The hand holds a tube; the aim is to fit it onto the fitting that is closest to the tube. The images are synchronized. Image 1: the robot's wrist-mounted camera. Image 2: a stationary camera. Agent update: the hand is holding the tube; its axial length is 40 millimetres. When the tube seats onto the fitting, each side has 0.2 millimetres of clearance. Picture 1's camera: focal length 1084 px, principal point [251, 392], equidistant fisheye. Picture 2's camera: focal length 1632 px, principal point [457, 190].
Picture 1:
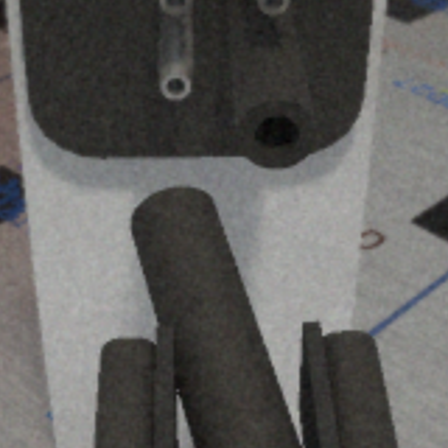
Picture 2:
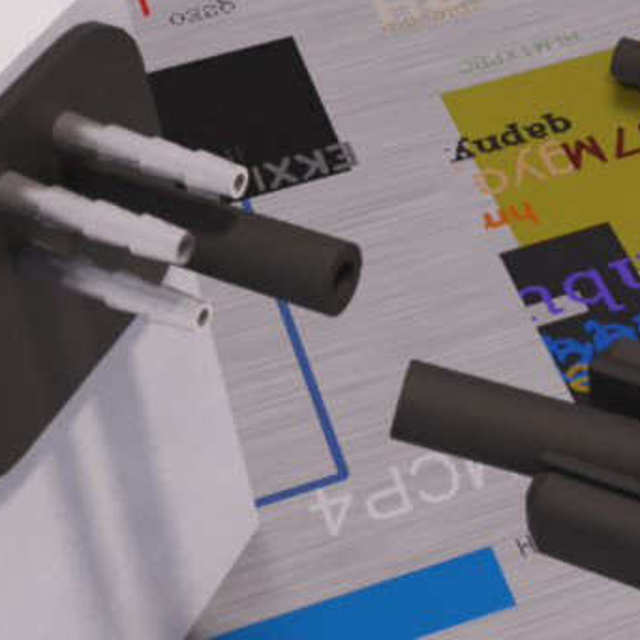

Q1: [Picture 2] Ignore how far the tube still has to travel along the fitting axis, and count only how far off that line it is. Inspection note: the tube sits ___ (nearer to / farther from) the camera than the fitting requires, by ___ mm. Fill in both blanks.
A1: Farther from, 1.5 mm
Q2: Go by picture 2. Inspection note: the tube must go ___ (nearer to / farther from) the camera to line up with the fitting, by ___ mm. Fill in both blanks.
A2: Nearer to, 1.5 mm
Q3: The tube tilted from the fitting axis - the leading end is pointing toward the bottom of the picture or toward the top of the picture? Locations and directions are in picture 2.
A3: Down
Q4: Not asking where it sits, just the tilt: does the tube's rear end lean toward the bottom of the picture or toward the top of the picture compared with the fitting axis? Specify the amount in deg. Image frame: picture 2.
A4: Up, 3°
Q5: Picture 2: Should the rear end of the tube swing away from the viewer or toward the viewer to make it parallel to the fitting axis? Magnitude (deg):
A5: Toward, 19°
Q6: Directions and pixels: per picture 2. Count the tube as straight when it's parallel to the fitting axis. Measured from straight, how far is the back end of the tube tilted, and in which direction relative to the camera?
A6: 19°, away from the camera
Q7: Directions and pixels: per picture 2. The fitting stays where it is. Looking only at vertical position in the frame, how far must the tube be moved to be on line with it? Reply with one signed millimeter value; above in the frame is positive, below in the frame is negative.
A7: +1.5 mm
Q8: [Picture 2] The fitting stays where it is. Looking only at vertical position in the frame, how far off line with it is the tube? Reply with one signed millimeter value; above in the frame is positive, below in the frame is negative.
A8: -1.5 mm
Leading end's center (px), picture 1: [172, 215]
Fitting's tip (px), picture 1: [176, 86]
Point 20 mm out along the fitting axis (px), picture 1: [175, 163]
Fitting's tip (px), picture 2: [203, 317]
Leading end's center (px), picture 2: [399, 397]
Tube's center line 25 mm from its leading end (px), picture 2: [599, 453]
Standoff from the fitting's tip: 28.1 mm
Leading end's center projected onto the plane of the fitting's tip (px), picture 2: [204, 331]
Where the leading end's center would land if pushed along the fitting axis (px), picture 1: [173, 100]
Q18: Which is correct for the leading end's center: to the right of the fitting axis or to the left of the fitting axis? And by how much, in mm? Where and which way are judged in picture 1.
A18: Left, 0.4 mm
